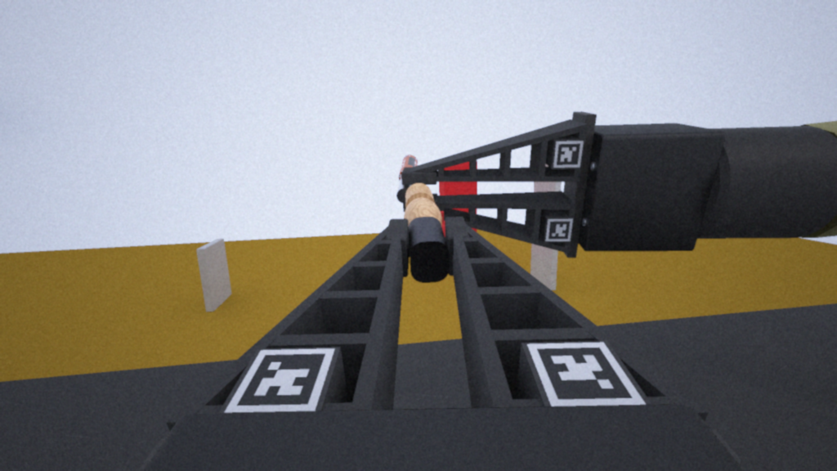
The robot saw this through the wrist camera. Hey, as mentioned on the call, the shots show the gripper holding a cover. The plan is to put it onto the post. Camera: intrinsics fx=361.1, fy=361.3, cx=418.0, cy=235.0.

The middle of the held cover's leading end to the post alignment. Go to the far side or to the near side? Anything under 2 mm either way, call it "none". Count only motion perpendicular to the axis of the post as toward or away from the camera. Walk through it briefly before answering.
Leading end at (418,196), post at (404,195)
Gap along the axis ≈ 1.1 mm
Pushed straight on, it lands at (418,195)
Its miss has a component of 1.9 px to the near side
Scale that way ≈ 1.54 px/mm
Offset = 1.9 / 1.54 = 1.2 mm
So: none
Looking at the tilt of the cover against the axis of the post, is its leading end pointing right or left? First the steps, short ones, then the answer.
Leading end at (418,196)
50 mm back along its center line: (423,224)
If it were straight, that would be at (417,224)
The difference has a component of 5.4 px right
At about 2.01 px/mm, that's 5.4 / 2.01 = 2.7 mm
Its back end leans asin(2.7 / 50) = 3° that way, so its leading end points left
So: Left
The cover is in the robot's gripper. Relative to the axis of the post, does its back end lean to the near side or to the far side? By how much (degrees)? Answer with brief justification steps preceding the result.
If it were straight, the cover would be seen about 16° from end-on
It's seen about 16° from end-on
Its back end leans 16 - 16 = 0°
So: 0°
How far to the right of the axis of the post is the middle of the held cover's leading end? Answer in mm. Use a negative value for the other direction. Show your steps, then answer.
Leading end at (418,196), post at (404,195)
Gap along the axis ≈ 1.1 mm
Pushed straight on, it lands at (418,195)
Its miss has a component of 14.3 px right
Scale that way ≈ 1.59 px/mm
Offset = 14.3 / 1.59 = 9.0 mm
So: 9.0
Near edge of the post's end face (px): (405,188)
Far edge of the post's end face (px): (403,203)
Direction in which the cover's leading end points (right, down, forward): [-0.04, -0.38, 0.92]
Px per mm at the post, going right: 1.6
